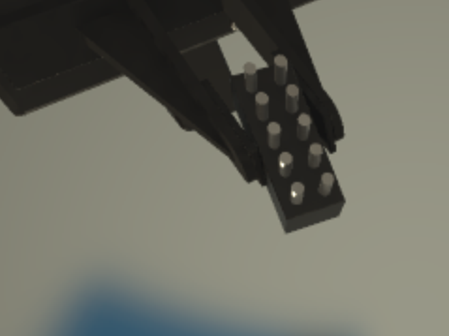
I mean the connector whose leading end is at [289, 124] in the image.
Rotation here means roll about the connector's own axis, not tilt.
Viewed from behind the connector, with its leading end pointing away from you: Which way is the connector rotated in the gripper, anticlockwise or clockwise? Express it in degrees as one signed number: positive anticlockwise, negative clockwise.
8.7
